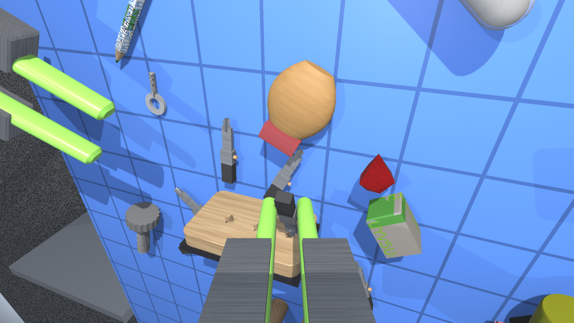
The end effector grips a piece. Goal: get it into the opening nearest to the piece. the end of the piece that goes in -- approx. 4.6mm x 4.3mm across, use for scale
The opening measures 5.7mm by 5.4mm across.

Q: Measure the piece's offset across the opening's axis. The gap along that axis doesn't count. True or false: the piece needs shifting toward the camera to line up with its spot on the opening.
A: False
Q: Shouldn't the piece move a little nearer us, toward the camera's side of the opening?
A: No
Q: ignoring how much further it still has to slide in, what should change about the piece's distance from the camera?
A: make it farther
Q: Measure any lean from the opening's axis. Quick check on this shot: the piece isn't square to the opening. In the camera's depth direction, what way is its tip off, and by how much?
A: Away from the camera, 23°
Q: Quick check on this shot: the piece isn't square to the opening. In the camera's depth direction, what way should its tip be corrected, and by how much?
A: Toward the camera, 23°
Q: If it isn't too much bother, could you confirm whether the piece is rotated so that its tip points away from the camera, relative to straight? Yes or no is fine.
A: Yes
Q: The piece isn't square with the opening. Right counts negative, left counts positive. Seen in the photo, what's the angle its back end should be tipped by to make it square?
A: -6°
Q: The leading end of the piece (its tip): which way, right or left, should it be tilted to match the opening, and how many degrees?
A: Left, 6°
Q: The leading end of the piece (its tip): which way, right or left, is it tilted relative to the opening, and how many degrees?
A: Right, 6°
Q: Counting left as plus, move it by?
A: 2.8 mm
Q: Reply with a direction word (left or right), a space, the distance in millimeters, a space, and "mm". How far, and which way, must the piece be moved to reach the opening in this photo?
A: left 2.8 mm
